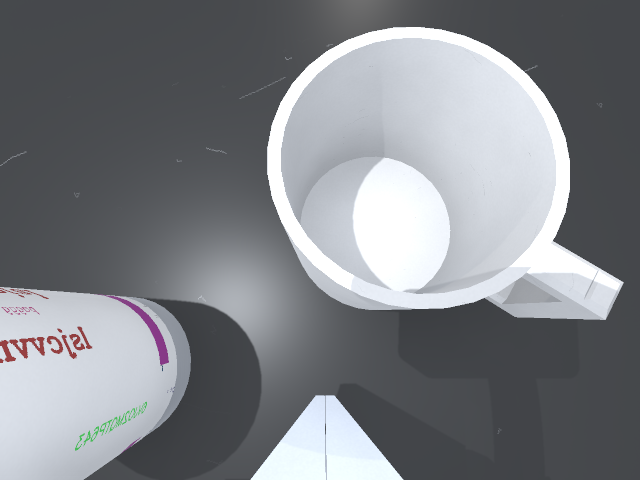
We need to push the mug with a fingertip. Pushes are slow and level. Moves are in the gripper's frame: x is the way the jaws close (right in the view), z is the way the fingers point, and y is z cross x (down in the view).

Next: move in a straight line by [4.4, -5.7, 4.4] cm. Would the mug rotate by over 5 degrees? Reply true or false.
true

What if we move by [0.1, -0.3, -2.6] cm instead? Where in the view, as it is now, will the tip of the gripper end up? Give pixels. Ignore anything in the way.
[329, 471]

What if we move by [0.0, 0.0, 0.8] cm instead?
[324, 385]

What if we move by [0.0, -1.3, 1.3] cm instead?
[324, 348]
